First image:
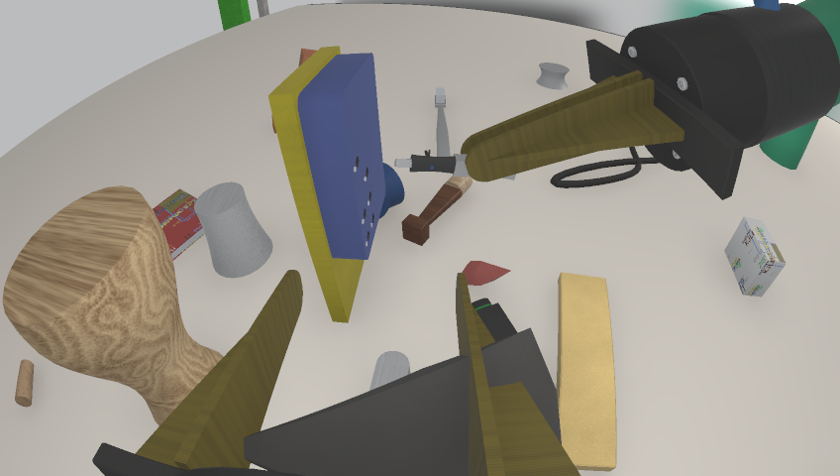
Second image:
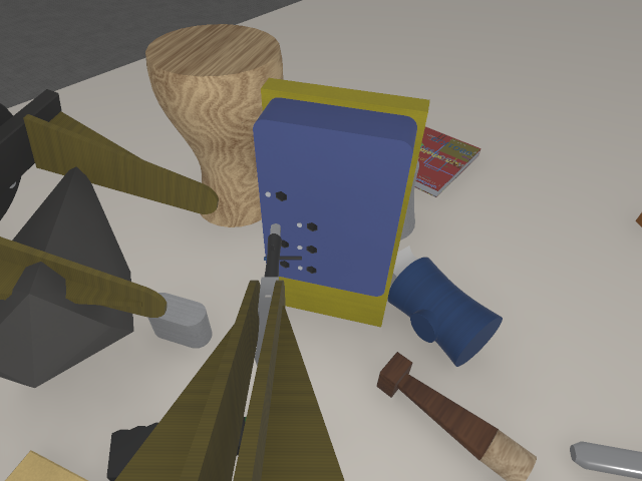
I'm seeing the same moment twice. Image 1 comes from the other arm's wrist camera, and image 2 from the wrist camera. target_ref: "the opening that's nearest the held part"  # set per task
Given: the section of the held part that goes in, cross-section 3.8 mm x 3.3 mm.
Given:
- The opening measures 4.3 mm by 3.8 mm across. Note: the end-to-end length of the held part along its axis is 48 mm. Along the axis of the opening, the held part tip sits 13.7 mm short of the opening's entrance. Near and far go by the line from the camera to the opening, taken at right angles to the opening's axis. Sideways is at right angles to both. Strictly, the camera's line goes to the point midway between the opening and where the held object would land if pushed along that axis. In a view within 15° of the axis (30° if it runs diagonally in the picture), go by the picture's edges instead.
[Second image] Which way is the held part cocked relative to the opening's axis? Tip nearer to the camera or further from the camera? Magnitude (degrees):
3° nearer

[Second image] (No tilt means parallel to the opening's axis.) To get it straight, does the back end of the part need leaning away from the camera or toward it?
Toward the camera

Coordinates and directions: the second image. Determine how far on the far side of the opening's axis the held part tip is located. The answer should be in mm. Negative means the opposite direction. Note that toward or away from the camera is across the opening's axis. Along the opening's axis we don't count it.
0.7

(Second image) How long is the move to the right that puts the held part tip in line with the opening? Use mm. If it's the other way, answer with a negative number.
-2.9

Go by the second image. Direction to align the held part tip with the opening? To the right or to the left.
left

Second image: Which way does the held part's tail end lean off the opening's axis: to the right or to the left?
right

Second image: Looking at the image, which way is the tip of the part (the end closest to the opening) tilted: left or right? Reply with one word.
left
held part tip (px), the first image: (395, 162)
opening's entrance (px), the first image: (357, 161)
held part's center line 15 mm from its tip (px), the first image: (434, 164)
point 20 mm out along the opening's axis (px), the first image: (411, 162)
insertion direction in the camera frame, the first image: [-1.00, -0.04, 0.08]
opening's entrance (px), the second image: (281, 196)
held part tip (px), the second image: (276, 226)
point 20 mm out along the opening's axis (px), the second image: (262, 233)
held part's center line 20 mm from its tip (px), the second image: (271, 276)
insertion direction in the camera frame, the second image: [0.24, -0.68, 0.69]
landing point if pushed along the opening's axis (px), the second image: (287, 201)
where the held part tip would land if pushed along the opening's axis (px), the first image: (359, 162)
